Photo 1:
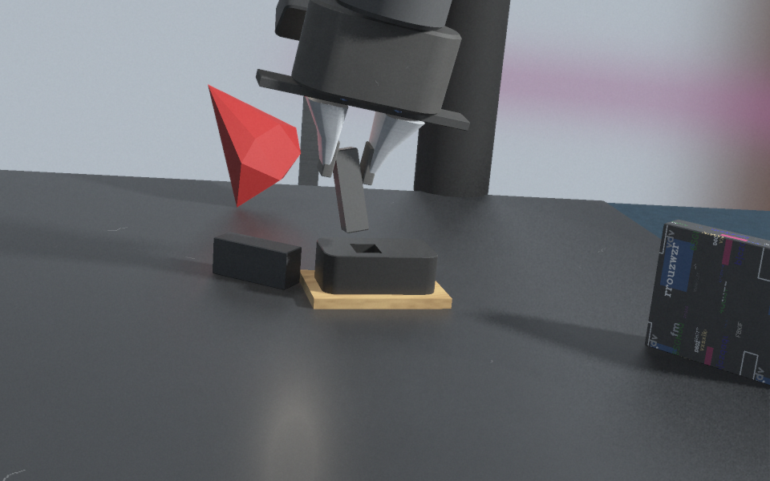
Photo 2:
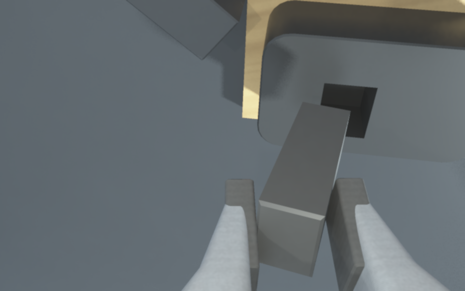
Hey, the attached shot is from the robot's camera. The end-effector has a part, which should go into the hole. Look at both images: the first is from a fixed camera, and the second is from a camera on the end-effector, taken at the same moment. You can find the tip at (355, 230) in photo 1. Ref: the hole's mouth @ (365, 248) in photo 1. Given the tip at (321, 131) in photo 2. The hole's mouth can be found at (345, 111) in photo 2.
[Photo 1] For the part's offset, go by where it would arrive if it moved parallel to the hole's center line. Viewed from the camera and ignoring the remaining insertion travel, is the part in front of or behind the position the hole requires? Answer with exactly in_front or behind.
in_front

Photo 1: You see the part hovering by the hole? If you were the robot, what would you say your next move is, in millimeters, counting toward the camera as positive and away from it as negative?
-1.7 mm

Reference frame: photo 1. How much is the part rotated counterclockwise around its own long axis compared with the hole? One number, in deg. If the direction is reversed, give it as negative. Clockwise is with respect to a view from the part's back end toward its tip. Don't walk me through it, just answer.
0

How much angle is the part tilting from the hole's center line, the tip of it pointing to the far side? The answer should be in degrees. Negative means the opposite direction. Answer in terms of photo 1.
-6

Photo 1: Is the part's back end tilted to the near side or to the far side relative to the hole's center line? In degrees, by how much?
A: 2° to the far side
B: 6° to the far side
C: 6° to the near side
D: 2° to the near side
B
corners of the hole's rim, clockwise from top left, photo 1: (349, 243), (374, 244), (382, 253), (356, 252)
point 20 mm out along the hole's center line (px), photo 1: (368, 218)
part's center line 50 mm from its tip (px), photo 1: (344, 152)
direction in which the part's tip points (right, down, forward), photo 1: [0.14, 0.98, 0.16]
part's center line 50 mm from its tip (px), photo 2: (287, 234)
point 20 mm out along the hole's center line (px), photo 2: (348, 150)
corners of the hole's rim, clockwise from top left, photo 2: (324, 83), (377, 87), (364, 138), (315, 133)
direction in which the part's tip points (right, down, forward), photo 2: [0.31, -0.50, 0.81]
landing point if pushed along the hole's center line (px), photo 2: (321, 109)
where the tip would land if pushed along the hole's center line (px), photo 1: (353, 248)

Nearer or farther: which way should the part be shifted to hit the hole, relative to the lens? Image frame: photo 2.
Farther
